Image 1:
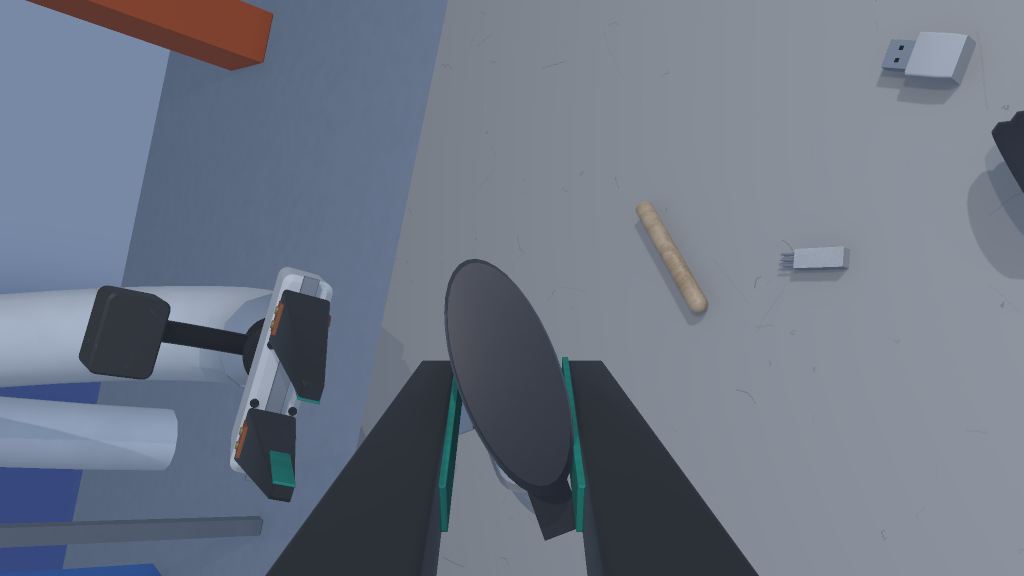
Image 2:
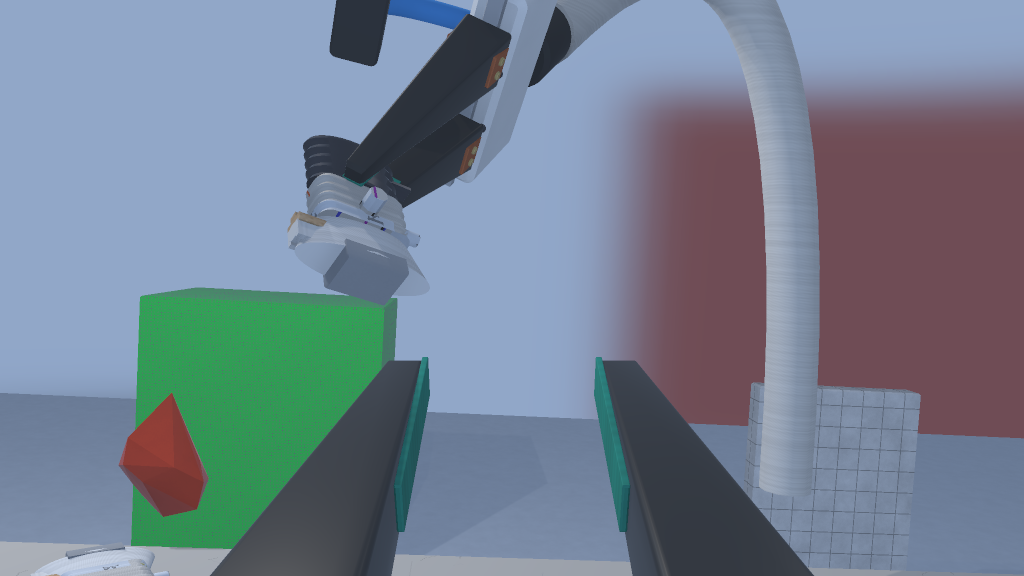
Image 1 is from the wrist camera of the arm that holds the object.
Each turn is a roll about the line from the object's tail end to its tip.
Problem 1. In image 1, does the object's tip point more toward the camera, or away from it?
Away

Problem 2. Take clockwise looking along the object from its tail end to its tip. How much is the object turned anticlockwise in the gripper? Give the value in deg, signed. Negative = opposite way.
20

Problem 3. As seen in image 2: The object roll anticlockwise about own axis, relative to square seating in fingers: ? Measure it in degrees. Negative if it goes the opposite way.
-20

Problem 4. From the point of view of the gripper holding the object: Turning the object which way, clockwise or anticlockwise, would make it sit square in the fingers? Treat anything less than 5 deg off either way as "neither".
Clockwise
